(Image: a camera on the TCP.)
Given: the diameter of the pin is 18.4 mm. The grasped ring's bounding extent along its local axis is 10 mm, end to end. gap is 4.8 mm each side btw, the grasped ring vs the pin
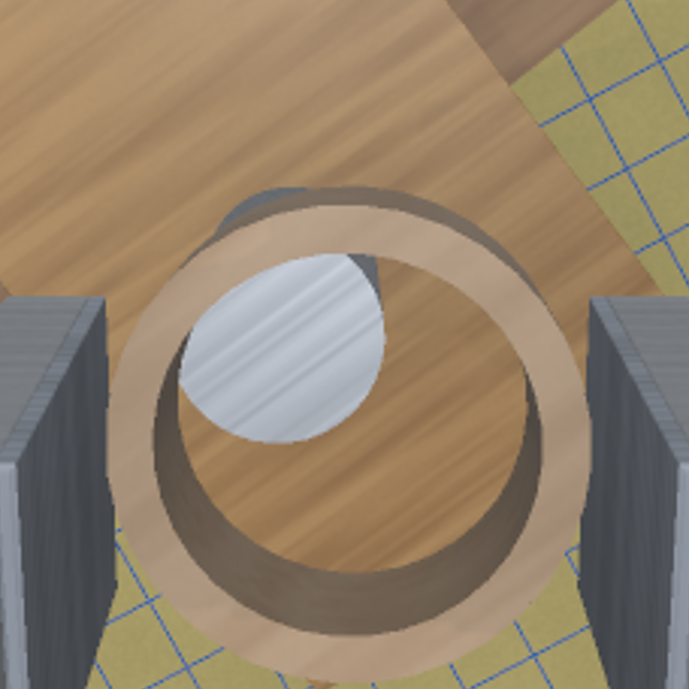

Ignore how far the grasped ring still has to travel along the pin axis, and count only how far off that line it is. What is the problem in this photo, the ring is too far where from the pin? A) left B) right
B
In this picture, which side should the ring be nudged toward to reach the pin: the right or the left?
It should be nudged toward the left.
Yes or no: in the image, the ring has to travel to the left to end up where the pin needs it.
Yes
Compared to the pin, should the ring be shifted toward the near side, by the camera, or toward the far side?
Toward the near side, 2.9 mm.
